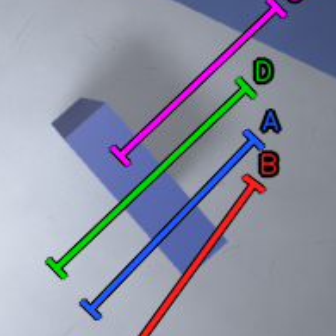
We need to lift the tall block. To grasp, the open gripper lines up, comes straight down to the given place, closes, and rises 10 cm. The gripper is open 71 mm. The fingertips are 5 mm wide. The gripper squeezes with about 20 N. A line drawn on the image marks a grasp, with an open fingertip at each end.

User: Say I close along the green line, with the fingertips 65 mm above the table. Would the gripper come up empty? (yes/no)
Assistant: no
